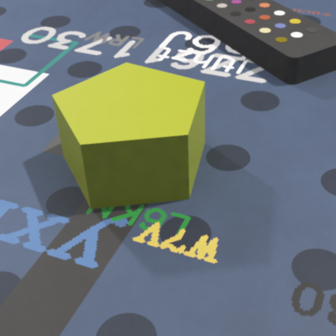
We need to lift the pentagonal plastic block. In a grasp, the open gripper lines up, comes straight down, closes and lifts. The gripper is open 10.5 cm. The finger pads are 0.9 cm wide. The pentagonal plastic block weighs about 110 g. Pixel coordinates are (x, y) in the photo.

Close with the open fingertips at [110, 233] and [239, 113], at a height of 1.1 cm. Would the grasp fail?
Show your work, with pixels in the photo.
Way in: clear.
The fingers overlap it by 2.5 cm from their tips.
They meet a corner or a slope.
That's too steep for friction to hold.
Answer: Yes
